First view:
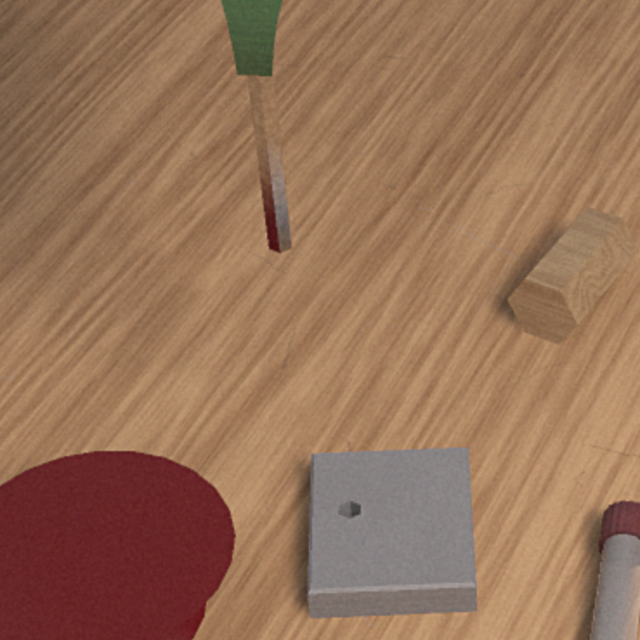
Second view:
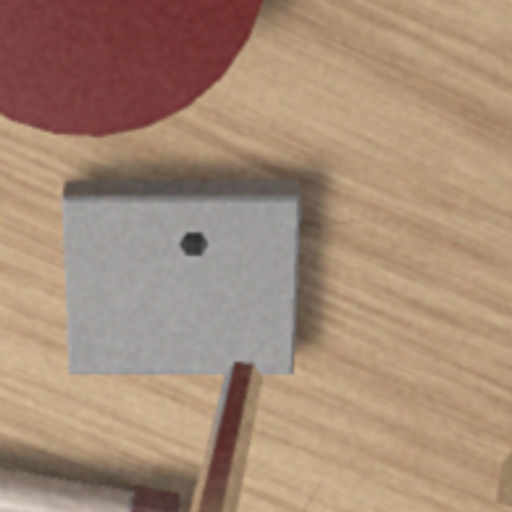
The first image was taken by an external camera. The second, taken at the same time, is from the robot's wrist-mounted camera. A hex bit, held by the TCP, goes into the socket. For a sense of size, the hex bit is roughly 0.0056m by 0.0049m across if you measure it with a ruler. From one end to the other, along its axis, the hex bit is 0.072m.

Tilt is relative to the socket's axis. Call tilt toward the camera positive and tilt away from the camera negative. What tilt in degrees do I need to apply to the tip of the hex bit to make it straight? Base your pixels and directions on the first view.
+8°
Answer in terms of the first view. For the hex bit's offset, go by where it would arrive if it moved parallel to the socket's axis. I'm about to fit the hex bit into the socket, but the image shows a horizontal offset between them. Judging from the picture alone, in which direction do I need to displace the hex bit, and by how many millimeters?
Right, 10 mm.
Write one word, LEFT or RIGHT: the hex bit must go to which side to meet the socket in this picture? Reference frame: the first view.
RIGHT
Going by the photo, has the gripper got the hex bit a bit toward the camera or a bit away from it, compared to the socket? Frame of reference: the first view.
A bit away from the camera, 7 mm.
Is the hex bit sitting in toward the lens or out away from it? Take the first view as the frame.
out
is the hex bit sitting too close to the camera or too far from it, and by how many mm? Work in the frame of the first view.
too far from the camera, 7 mm
